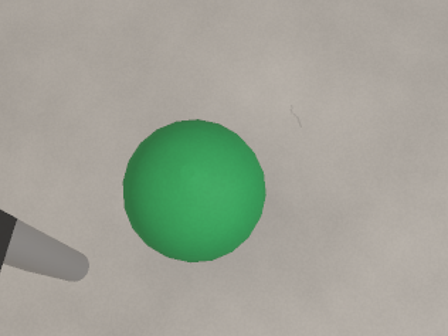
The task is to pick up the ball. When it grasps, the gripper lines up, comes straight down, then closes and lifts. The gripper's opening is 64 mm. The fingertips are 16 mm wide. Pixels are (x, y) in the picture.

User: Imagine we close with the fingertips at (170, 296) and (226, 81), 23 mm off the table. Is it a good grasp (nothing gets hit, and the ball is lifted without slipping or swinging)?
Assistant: Yes
